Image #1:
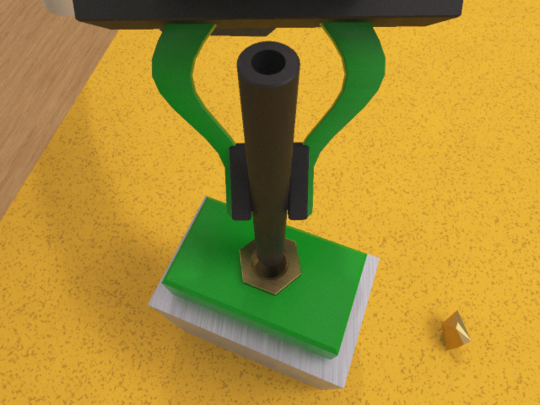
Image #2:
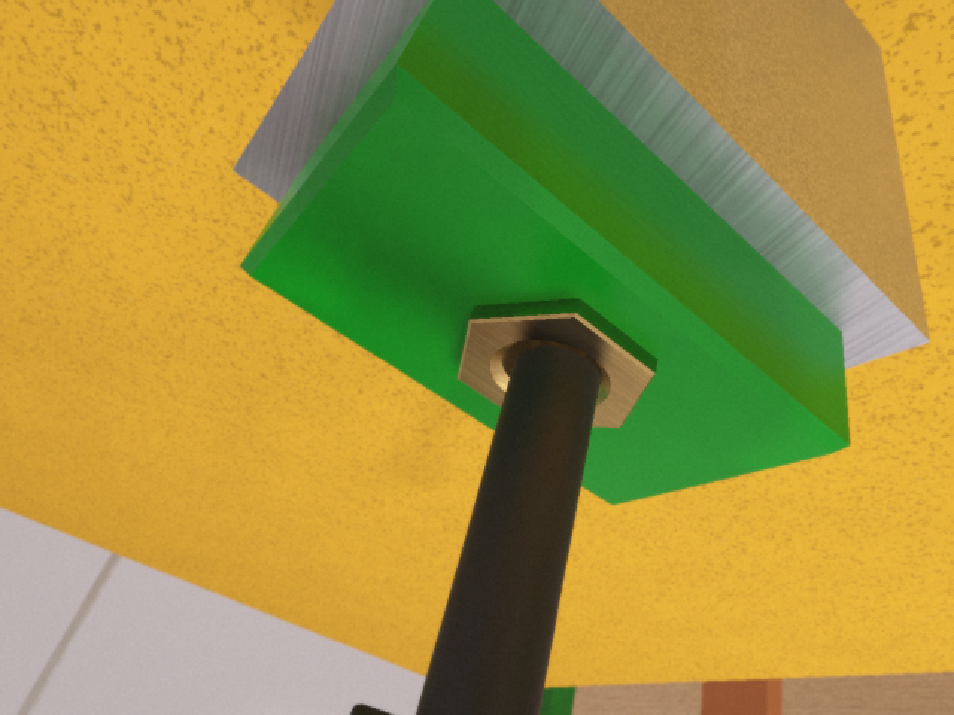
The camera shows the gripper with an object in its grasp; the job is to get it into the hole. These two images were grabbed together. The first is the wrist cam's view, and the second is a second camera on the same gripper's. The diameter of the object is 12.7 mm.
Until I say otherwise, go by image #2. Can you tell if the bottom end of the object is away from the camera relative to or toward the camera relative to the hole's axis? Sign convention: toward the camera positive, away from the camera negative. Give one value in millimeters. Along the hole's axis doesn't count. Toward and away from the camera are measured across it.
3.3
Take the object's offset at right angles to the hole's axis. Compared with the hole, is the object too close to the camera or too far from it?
Too close
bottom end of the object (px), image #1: (270, 253)
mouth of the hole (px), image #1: (270, 261)
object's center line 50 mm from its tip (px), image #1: (269, 206)
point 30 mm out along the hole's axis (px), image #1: (269, 237)
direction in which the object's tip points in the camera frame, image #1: [0.01, 0.45, 0.89]
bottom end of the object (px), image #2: (556, 373)
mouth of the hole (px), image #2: (549, 378)
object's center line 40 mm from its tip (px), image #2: (489, 662)
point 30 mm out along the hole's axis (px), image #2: (503, 572)
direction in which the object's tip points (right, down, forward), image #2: [0.25, -0.78, 0.57]
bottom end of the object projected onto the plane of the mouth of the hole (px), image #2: (557, 367)
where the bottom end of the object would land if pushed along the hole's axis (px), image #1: (270, 254)
